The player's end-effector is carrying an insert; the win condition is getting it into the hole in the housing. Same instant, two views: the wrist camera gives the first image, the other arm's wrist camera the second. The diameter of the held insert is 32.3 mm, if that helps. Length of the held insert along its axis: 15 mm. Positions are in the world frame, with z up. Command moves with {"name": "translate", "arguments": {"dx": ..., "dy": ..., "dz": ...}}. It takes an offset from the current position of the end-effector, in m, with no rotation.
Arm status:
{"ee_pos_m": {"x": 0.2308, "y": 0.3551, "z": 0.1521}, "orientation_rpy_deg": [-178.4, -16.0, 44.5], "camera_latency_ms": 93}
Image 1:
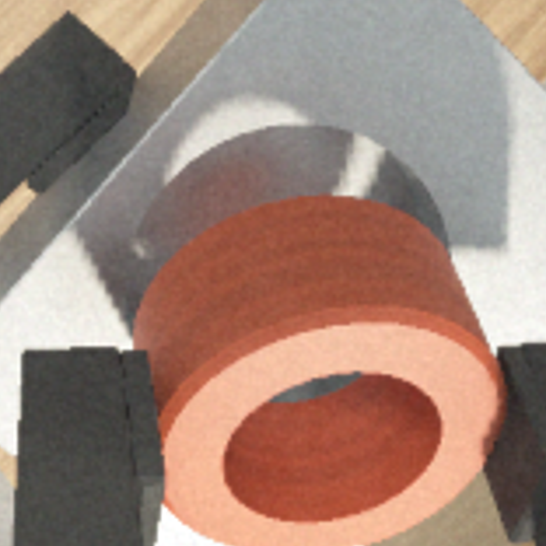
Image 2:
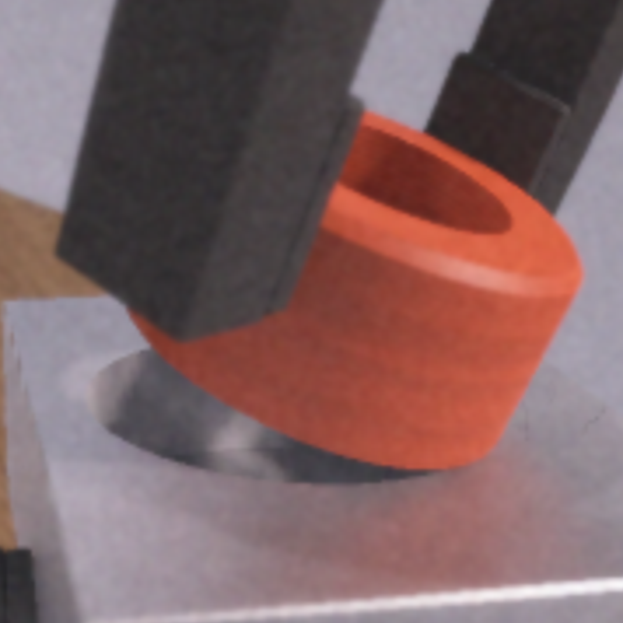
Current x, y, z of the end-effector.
{"x": 0.2308, "y": 0.3551, "z": 0.1521}
